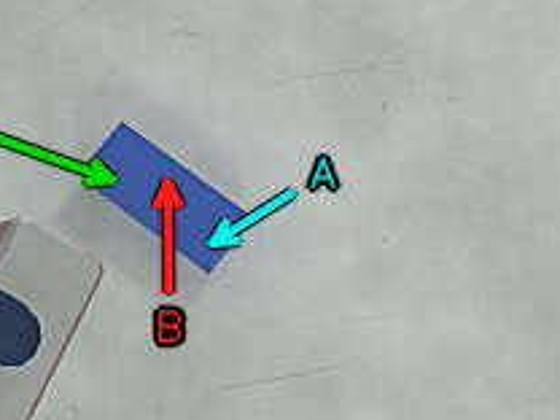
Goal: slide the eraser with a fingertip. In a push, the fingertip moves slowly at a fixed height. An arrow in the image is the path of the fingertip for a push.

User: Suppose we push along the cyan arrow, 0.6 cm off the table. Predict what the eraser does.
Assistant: It slides, and turns clockwise by about 25° (seen from above).
